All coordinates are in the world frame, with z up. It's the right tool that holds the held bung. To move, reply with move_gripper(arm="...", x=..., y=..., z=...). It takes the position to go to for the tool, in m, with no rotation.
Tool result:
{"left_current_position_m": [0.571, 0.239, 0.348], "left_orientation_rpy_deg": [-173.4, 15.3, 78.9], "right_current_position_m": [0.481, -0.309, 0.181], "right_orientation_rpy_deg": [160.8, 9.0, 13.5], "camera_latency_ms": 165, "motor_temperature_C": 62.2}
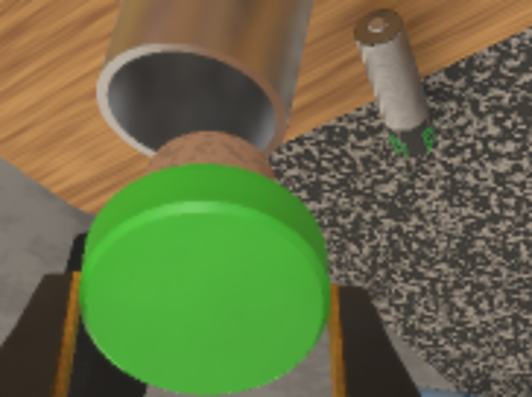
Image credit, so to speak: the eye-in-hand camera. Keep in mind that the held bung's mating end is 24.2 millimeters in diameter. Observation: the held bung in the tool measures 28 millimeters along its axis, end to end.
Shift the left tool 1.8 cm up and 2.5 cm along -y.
move_gripper(arm="left", x=0.571, y=0.214, z=0.366)

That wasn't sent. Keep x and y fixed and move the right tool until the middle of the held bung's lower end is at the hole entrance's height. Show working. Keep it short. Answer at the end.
Now at [0.481, -0.309, 0.181]
Move by [0.000, 0.000, -0.005]
x: 0.481 + 0.000 = 0.481
y: -0.309 + 0.000 = -0.309
z: 0.181 - 0.005 = 0.176
Final answer: move_gripper(arm="right", x=0.481, y=-0.309, z=0.176)
